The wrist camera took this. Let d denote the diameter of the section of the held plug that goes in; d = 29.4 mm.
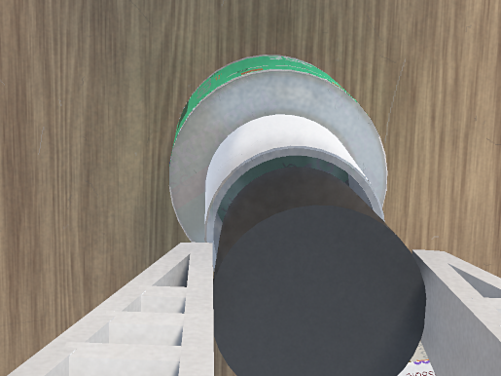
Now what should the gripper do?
It's lined up and straight, so guide it straight in.
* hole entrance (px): [294, 234]
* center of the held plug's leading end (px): [295, 240]
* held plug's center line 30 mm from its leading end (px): [316, 305]
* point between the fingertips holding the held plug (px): [310, 276]
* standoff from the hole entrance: 3.3 mm
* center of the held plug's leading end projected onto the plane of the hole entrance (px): [294, 234]
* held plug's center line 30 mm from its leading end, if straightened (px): [316, 307]
